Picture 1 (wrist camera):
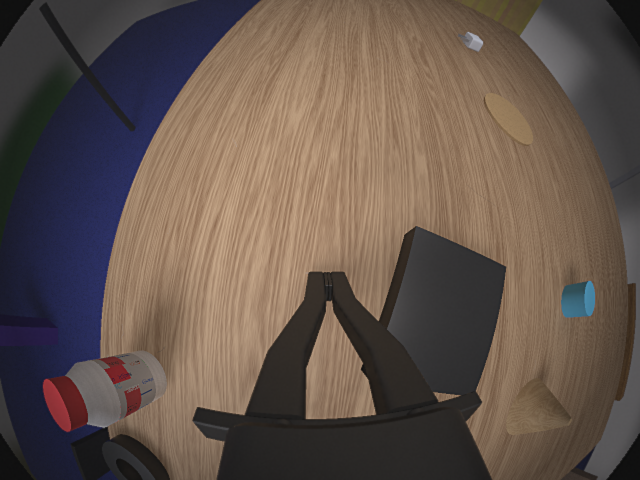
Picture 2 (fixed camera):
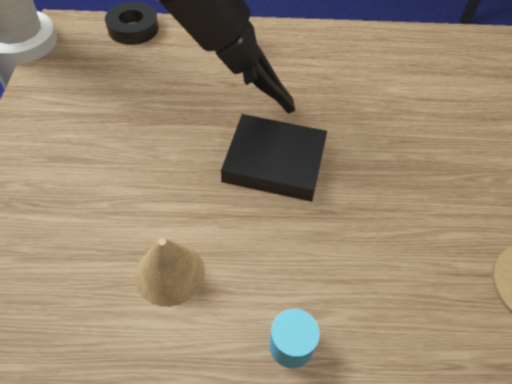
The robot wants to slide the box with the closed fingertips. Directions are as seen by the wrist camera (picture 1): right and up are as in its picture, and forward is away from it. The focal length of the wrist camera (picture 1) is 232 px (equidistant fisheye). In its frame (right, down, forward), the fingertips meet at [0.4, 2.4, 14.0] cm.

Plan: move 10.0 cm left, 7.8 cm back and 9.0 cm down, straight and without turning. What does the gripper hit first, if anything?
Nothing

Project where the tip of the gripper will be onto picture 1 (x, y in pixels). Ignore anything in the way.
[144, 448]

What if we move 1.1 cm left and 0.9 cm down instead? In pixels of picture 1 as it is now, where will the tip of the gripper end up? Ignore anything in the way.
[308, 293]
